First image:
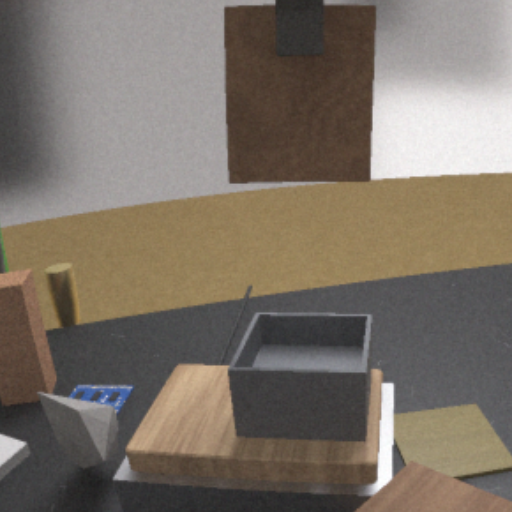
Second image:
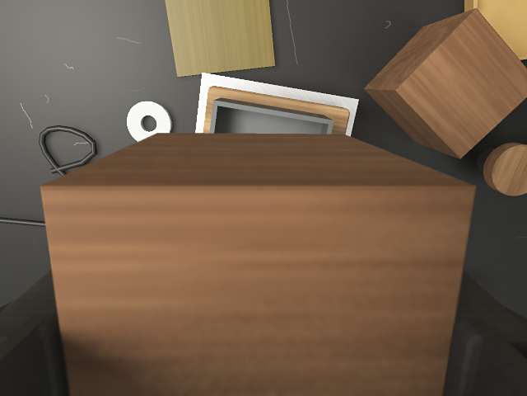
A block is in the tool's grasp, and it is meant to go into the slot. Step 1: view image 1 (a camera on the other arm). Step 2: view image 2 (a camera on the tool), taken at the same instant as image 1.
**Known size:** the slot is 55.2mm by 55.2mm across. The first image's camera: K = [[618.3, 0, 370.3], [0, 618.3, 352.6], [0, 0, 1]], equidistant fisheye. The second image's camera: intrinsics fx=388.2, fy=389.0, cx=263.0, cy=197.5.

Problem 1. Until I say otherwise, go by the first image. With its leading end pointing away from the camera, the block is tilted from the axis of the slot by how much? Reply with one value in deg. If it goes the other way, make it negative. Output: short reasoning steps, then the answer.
If it were straight, the block would be seen about 80° from end-on
It's seen about 77° from end-on
Its tail end leans 80 - 77 = 3° towards the camera, so its leading end points away from the camera
Answer: +3

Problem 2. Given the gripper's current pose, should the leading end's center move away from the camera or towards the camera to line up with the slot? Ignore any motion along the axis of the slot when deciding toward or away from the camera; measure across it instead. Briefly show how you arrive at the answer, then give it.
The first image: leading end at (299, 166), slot at (305, 339)
The second image: leading end at (251, 221), slot at (264, 169)
Let g be the gap along the axis, d the offset away from the first image's camera, and s the offset to the right in the first image
s ≈ 0.8 mm
In the first image it looks 73.8 mm out along the axis: 0.9 g + 0.44 d = 73.8
In the second image it looks -4.4 mm across the axis (right is positive): -1.0 d + 0.03 s = -4.4
Solving: g = 79.8 mm, d = 4.4 mm
Answer: Towards

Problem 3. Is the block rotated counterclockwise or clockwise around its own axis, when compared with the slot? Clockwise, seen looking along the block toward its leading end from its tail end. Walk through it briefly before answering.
Across its leading end, its midline runs from (235, 167) to (363, 166)
Matched to the slot, that would run from (237, 165) to (363, 168)
So it's rolled about 9° counterclockwise
Answer: Counterclockwise
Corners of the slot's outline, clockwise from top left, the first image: (259, 314), (367, 316), (360, 370), (233, 366)
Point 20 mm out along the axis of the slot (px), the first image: (303, 300)
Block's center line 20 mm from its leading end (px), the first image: (299, 120)
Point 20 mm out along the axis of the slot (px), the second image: (264, 178)
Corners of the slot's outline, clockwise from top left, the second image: (217, 105), (328, 124), (307, 227), (204, 212)
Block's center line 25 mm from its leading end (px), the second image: (253, 253)
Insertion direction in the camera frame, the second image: [0.00, -0.28, 0.96]
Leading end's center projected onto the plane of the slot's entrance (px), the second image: (255, 168)
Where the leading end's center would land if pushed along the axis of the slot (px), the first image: (306, 335)

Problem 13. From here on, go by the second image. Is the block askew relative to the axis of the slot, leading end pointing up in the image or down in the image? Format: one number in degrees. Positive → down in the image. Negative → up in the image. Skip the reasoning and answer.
+1
